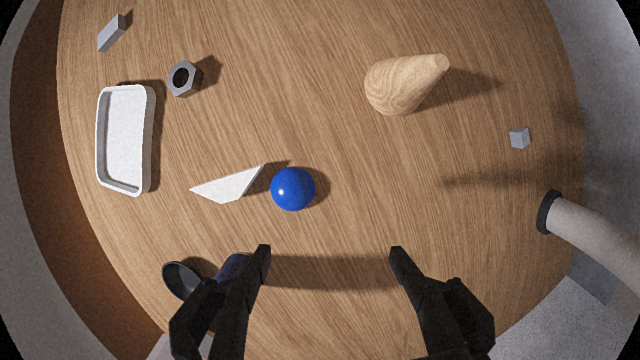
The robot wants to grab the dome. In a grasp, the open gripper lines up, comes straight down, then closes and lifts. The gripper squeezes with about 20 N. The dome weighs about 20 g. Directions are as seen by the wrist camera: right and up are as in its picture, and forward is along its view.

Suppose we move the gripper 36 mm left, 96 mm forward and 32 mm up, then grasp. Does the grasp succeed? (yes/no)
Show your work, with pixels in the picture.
Open fingertips: (257, 191) and (326, 194)
Their height above the table: 17 mm
Way in: clear.
The fingers overlap it by 8 mm from their tips.
They meet a corner or a slope.
That's too steep for friction to hold.
Answer: no
